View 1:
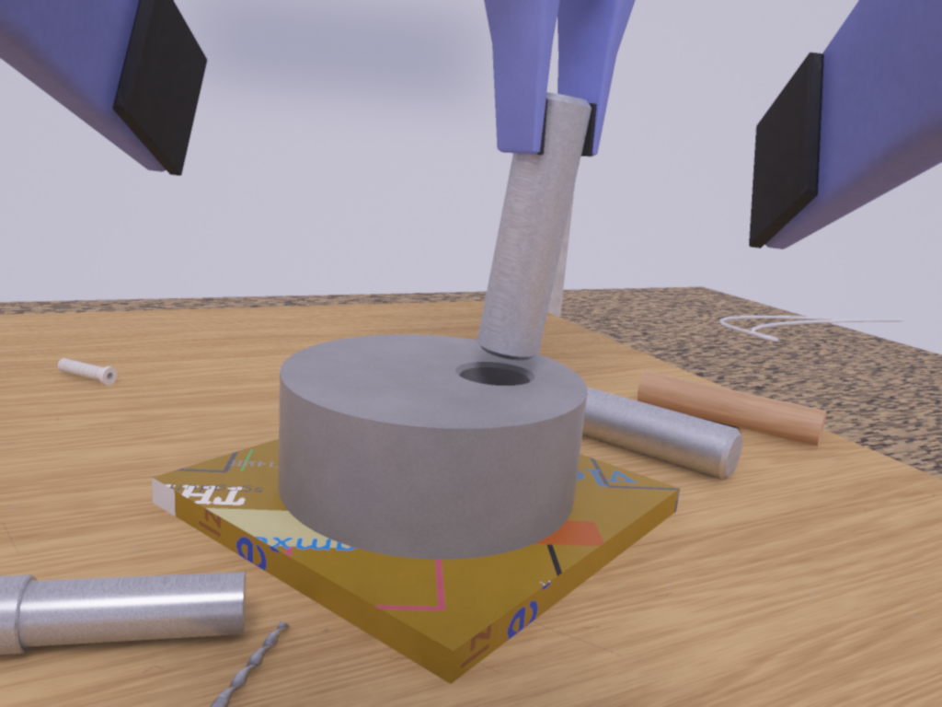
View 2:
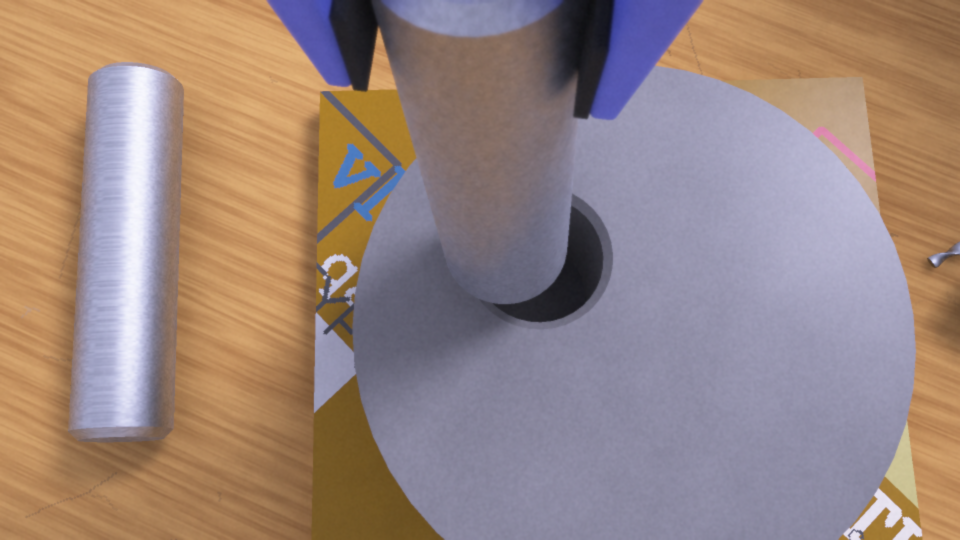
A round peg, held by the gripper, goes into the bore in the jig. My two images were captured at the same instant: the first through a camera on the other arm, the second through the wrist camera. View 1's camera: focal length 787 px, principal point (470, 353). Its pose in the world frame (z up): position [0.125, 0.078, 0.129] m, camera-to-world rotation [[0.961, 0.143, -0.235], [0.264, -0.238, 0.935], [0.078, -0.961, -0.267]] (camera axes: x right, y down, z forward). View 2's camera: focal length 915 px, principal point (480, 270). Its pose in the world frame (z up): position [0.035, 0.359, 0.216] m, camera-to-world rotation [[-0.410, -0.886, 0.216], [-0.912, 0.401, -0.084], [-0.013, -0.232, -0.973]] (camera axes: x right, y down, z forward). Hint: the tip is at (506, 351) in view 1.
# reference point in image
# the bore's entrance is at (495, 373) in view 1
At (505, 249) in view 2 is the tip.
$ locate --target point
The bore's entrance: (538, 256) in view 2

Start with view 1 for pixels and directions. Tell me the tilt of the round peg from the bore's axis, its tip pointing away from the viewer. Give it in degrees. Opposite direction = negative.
1

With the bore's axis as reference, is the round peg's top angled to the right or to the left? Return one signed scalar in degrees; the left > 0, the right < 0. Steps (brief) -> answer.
Tip at (506, 351)
50 mm back along its center line: (535, 209)
If it were straight, that would be at (520, 207)
The difference has a component of 15.5 px to the right
At about 3.0 px/mm, that's 15.5 / 3.0 = 5.2 mm
Its top leans asin(5.2 / 50) = 6° that way, so its tip points to the left
So: -6

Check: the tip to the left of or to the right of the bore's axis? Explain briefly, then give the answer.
Tip at (506, 351), bore at (495, 373)
Gap along the axis ≈ 6.7 mm
Pushed straight in, it lands at (505, 369)
Its miss has a component of 9.7 px to the right
Scale that way ≈ 2.86 px/mm
Offset = 9.7 / 2.86 = 3.4 mm
So: Right

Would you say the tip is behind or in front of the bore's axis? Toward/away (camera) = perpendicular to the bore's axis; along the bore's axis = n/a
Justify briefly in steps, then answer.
View 1: tip at (506, 351), bore at (495, 373)
View 2: tip at (505, 249), bore at (538, 256)
Let g be the gap along the axis, d the offset away from view 1's camera, and s the offset to the right in view 1
s ≈ 3.4 mm
In view 1 it looks 7.9 mm out along the axis: 0.96 g + 0.29 d = 7.9
In view 2 it looks 0.1 mm out along the axis: 0.25 g - 0.72 d + 0.65 s = 0.1
Solving: g = 6.6 mm, d = 5.2 mm
So: Behind
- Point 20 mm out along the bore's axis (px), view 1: (500, 317)
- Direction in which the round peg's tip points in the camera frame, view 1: [-0.18, 0.94, 0.29]
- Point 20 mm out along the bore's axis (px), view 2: (544, 226)
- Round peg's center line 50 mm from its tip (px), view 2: (492, 115)
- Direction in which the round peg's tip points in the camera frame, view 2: [0.06, 0.32, 0.95]
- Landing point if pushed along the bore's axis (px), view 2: (505, 258)

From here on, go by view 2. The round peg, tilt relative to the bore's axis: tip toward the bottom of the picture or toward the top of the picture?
Down

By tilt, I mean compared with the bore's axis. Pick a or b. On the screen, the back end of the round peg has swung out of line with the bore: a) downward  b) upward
b

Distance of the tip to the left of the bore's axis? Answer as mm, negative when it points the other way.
6.3

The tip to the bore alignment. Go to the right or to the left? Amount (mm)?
Right, 6.3 mm

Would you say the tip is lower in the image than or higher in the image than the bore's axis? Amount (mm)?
Lower, 0.4 mm

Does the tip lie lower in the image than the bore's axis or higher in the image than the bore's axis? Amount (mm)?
Lower, 0.4 mm
